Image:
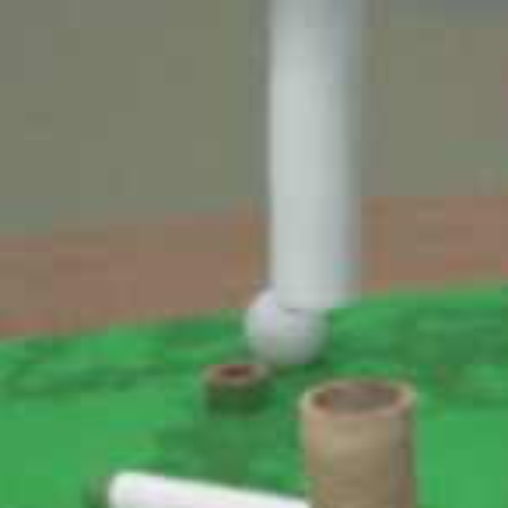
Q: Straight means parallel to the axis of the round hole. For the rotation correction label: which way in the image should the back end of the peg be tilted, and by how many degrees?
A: Left, 2°
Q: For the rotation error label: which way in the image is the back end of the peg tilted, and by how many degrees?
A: Right, 2°
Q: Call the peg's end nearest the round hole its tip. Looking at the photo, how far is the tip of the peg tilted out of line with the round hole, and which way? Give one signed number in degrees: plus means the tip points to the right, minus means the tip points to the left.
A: -2°
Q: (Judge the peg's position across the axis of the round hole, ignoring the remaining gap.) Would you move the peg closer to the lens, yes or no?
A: No
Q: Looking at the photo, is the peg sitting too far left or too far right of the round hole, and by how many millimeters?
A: Too far left, 7 mm
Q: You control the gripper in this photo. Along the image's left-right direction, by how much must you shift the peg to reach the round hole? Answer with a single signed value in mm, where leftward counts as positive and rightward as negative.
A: -7 mm
